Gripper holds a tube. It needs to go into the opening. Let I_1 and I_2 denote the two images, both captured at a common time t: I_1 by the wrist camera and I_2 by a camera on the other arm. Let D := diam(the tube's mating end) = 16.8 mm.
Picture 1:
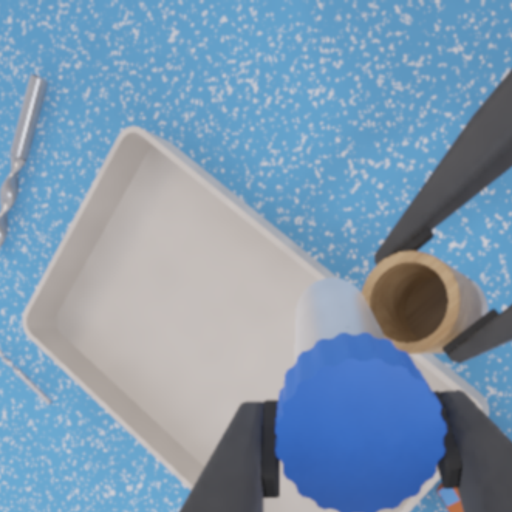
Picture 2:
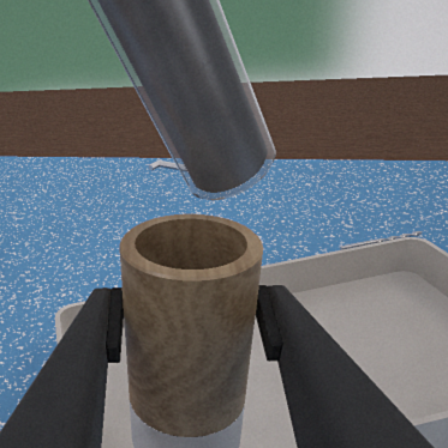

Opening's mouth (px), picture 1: x=407, y=302
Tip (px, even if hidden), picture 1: x=331, y=313
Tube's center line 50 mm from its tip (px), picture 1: x=346, y=376
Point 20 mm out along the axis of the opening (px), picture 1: x=383, y=296
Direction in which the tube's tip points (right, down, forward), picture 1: [-0.01, -0.35, 0.94]
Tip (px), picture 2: x=232, y=173
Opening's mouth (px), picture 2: x=190, y=241
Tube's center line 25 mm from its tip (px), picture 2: x=173, y=42
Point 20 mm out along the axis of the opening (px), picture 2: x=194, y=118
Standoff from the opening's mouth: 6.7 mm
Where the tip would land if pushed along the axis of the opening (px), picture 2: x=230, y=207
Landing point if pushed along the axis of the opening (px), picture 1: x=341, y=314
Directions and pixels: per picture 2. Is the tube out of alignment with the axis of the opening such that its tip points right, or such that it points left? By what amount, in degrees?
Right, 25 deg
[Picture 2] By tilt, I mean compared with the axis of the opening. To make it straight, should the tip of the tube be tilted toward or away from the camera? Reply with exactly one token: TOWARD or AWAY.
TOWARD
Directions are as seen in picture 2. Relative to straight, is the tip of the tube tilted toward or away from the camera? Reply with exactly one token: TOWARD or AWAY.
AWAY
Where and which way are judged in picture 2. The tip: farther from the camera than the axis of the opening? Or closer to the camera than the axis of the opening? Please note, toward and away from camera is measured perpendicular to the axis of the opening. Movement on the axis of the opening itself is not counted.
Farther
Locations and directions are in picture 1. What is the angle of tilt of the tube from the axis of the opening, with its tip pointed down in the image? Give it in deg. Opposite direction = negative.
-10
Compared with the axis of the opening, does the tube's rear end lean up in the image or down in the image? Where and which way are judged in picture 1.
Down
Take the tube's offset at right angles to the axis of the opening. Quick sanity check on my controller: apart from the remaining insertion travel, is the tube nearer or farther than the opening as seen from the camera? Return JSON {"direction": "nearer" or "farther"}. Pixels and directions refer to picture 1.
{"direction": "farther"}
